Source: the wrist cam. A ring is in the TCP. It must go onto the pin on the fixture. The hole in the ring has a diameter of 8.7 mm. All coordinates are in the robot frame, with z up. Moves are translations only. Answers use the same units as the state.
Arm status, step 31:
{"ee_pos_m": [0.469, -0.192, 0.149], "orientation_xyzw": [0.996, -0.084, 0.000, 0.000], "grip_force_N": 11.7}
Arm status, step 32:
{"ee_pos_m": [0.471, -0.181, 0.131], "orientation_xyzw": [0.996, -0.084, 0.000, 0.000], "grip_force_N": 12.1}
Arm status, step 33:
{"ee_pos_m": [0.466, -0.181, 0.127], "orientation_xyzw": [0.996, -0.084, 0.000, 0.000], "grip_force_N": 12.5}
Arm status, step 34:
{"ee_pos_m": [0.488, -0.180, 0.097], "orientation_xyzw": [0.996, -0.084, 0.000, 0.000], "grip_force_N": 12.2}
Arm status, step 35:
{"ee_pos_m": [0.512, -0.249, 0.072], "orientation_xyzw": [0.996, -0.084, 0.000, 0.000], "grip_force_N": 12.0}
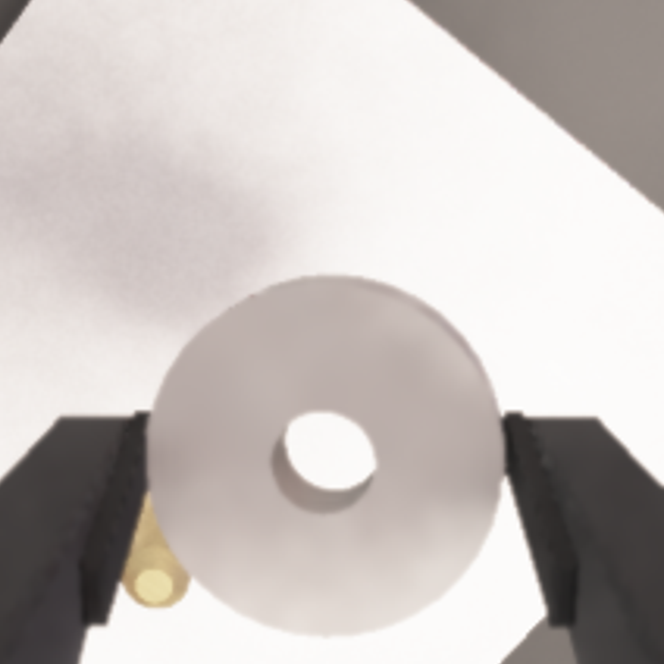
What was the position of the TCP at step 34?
[0.488, -0.180, 0.097]
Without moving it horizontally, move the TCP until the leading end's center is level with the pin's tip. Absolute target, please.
[0.512, -0.249, 0.047]
